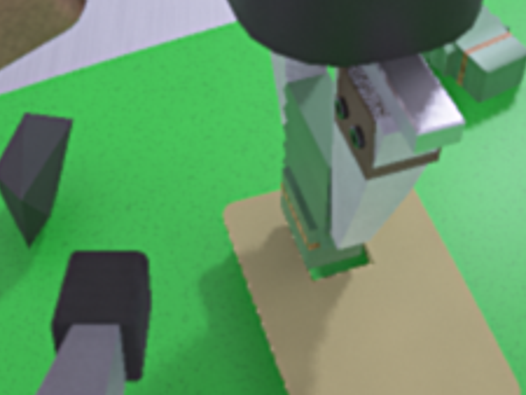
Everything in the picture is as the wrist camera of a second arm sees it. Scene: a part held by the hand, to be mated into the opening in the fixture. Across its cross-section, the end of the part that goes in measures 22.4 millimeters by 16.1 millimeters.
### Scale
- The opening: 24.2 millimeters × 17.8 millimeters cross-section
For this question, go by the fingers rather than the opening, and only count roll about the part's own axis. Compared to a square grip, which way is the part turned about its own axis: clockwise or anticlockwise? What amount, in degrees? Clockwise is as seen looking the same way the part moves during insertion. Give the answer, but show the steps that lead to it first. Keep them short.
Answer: Across its bottom, its midline runs from (294, 239) to (344, 225)
Square in the fingers, that would run from (294, 239) to (344, 225)
So it's rolled about 0°
Answer: 0°
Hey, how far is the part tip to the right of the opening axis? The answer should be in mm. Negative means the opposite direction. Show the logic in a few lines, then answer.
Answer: Bottom at (320, 232), opening at (328, 237)
Gap along the axis ≈ 3.5 mm
Pushed straight in, it lands at (319, 239)
Its miss has a component of 8.3 px to the left
Scale that way ≈ 3.44 px/mm
Offset = 8.3 / 3.44 = 2.4 mm
Answer: -2.4
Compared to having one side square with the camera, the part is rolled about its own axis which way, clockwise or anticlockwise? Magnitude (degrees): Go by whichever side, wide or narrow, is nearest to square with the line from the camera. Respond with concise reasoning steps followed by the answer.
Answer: Across its bottom, its midline runs from (294, 239) to (344, 225)
Square to the camera, that would run from (293, 230) to (346, 235)
So it's rolled about 24° anticlockwise
Answer: 24° anticlockwise
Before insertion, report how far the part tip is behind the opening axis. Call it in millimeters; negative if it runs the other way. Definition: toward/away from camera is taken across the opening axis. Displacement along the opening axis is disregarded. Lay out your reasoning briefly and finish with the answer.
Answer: Bottom at (320, 232), opening at (328, 237)
Gap along the axis ≈ 3.5 mm
Pushed straight in, it lands at (319, 239)
Its miss has a component of 2.9 px toward the viewer
Scale that way ≈ 2.82 px/mm
Offset = 2.9 / 2.82 = 1.0 mm
Answer: -1.0
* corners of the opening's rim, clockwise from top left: (285, 214), (341, 198), (372, 262), (313, 279)
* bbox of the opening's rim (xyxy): [285, 198, 372, 279]
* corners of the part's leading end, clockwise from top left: (282, 211), (331, 198), (358, 254), (307, 269)
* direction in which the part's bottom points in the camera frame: [0.03, 0.63, 0.78]
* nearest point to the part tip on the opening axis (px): (328, 230)
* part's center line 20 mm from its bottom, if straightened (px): (323, 189)
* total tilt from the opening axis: 0°
